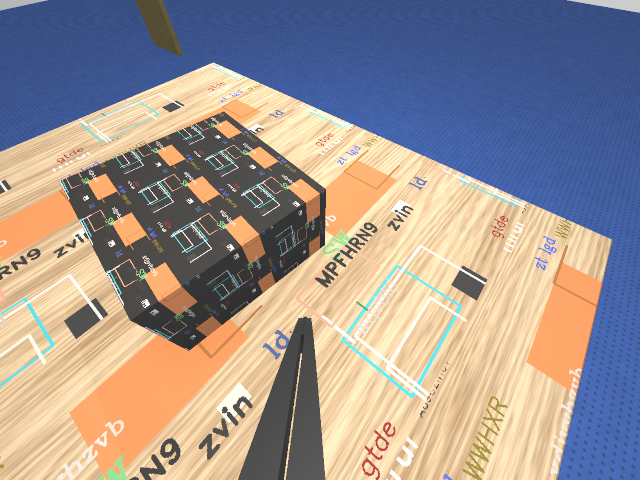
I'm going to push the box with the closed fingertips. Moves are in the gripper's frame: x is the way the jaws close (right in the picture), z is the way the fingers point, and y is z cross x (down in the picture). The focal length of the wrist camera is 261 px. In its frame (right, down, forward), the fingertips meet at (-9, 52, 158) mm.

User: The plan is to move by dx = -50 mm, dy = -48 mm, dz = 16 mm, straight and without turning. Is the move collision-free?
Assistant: Yes.
